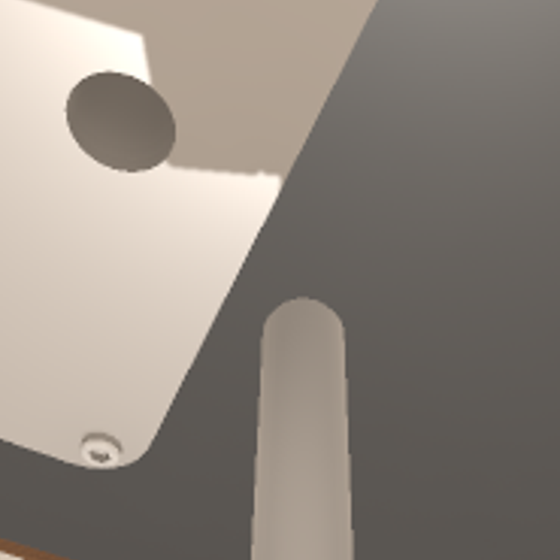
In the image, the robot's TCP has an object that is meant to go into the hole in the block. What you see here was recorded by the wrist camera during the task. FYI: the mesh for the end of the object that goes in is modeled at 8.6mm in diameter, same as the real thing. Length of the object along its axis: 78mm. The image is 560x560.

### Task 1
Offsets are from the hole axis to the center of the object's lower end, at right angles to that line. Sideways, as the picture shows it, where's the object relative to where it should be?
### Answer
Too far right

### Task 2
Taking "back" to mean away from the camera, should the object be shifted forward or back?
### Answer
forward

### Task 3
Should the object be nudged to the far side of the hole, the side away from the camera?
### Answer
No

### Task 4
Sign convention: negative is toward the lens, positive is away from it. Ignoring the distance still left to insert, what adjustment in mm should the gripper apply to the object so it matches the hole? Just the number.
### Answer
-13

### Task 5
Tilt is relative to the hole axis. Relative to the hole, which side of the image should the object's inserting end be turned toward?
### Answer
Right

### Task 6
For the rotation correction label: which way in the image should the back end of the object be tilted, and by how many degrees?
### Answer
Left, 2°

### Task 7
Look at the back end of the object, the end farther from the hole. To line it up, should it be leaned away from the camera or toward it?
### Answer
Away

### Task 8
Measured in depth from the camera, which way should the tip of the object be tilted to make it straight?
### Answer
Toward the camera

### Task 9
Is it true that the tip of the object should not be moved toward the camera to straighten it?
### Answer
No
